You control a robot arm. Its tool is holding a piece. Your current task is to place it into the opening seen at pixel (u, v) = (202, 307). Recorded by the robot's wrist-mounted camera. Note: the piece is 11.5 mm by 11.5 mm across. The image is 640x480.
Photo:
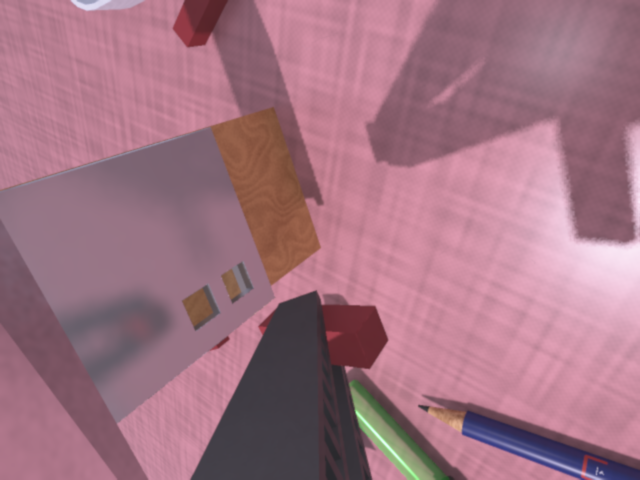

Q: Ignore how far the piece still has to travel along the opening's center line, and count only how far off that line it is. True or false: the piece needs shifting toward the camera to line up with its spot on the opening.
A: True

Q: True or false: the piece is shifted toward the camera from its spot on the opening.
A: False

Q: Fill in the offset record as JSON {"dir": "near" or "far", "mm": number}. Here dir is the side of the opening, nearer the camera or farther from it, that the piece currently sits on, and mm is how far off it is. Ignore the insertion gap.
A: {"dir": "far", "mm": 4.3}

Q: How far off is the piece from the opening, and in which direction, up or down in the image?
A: 5.8 mm down

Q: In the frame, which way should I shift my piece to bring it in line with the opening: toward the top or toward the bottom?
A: top

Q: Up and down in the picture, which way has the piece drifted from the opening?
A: Down

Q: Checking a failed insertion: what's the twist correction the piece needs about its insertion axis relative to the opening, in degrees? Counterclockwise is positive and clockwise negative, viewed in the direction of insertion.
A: -6°
